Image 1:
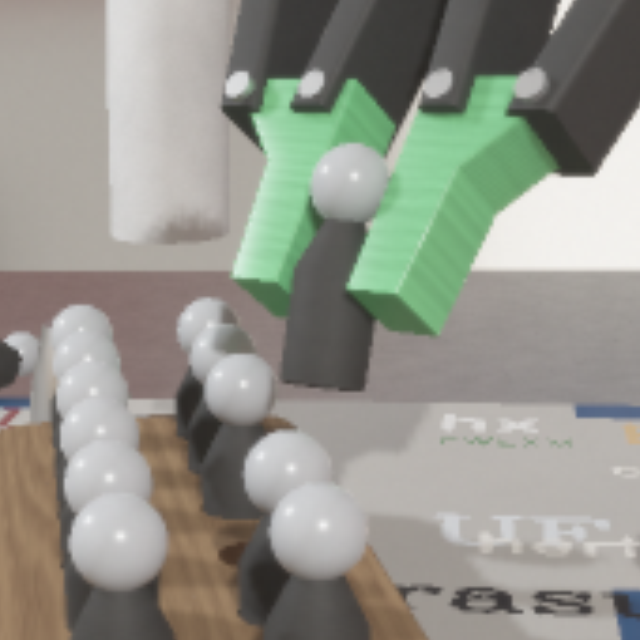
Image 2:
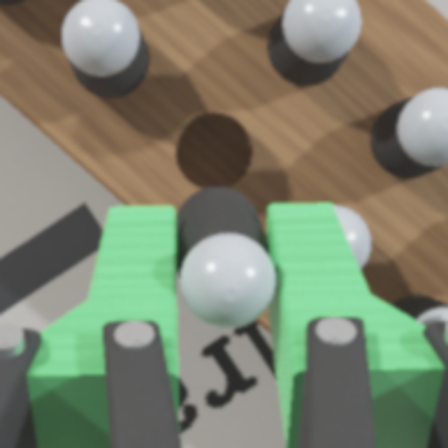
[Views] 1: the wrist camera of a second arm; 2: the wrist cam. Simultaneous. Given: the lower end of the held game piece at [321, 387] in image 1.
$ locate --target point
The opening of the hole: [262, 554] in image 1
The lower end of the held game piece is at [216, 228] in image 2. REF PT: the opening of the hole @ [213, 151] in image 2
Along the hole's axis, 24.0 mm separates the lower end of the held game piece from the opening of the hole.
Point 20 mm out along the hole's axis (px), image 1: [262, 430]
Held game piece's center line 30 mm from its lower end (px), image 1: [350, 187]
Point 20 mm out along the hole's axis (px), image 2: [217, 141]
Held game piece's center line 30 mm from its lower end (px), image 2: [227, 280]
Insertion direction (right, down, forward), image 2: [0.01, -0.08, 1.00]
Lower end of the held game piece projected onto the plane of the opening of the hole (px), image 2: [212, 229]
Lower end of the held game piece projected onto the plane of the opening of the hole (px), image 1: [319, 532]
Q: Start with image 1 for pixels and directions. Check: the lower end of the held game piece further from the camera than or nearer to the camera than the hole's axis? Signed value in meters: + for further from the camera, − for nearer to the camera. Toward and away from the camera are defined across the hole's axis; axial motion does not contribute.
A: 0.0107
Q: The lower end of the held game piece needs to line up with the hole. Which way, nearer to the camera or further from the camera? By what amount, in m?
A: Nearer, 0.0107 m
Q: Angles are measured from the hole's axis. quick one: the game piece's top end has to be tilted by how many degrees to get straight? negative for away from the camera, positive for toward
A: +11°
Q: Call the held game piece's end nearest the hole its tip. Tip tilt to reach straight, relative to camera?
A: 11° away from the camera.
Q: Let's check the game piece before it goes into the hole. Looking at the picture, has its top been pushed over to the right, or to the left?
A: Right
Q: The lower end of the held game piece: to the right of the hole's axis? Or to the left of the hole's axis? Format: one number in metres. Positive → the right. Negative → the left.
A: 0.0090
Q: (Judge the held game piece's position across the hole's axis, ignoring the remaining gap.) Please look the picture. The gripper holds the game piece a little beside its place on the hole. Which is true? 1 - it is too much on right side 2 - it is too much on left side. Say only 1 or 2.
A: 1
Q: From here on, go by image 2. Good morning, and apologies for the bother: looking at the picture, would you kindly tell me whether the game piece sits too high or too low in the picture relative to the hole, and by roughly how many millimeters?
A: Too low, by 14.0 mm
